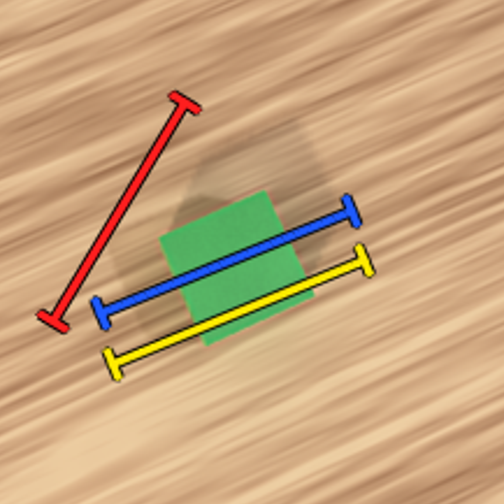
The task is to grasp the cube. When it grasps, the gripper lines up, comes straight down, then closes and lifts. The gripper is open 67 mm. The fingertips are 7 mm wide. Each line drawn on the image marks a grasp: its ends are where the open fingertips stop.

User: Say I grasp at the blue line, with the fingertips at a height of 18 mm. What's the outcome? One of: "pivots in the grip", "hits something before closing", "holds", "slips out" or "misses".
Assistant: holds
